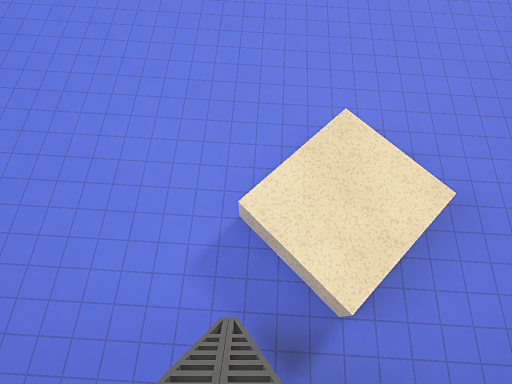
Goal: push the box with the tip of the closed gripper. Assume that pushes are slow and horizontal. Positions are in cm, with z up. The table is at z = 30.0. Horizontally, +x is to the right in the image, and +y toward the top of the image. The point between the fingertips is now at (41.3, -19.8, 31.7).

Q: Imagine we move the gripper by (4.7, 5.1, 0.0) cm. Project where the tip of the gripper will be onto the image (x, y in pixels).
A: (317, 233)

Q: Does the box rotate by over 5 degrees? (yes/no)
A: no

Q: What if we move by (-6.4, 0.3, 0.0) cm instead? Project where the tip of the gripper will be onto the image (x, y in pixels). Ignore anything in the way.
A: (100, 325)

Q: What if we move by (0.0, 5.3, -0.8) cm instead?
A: (232, 232)
